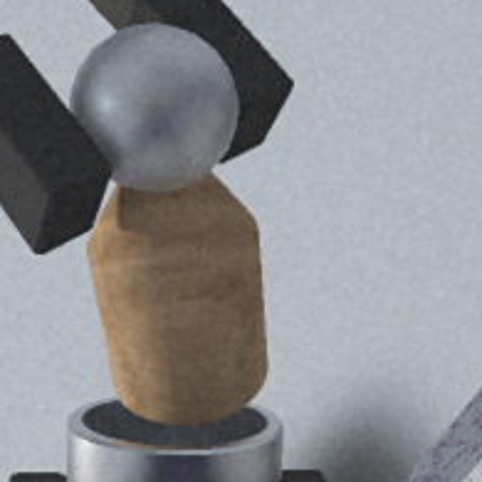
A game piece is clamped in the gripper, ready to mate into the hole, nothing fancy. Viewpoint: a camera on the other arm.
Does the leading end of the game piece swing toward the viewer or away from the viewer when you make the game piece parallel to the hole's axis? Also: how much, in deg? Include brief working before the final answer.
If it were straight, the game piece would be seen about 77° from end-on
It's seen about 49° from end-on
Its tail end leans 77 - 49 = 28° toward the viewer, so its leading end points away from the viewer
=> toward, 28°
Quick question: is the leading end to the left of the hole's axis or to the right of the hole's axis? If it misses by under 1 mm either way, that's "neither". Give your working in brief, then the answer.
Leading end at [190, 372], hole at [175, 418]
Gap along the axis ≈ 4.5 mm
Pushed straight in, it lands at [189, 409]
Its miss has a component of 14.1 px to the right
Scale that way ≈ 8.31 px/mm
Offset = 14.1 / 8.31 = 1.7 mm
=> right
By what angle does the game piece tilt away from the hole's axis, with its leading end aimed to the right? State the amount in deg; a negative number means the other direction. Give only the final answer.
7
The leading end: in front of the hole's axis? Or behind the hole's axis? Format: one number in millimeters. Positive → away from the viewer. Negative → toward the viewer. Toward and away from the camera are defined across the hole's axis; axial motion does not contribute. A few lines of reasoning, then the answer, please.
Leading end at [190, 372], hole at [175, 418]
Gap along the axis ≈ 4.5 mm
Pushed straight in, it lands at [189, 409]
Its miss has a component of 10.0 px away from the viewer
Scale that way ≈ 2.2 px/mm
Offset = 10.0 / 2.2 = 4.5 mm
=> 4.5
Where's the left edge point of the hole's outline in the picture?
[82, 416]
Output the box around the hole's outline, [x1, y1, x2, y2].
[81, 395, 268, 446]
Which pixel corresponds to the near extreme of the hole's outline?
[173, 446]
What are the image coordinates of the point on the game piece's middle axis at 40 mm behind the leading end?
[147, 68]
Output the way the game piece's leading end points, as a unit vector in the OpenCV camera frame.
[0.17, 0.75, 0.64]
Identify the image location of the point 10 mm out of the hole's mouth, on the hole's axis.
[176, 335]
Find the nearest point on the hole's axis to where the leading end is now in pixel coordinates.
[175, 381]
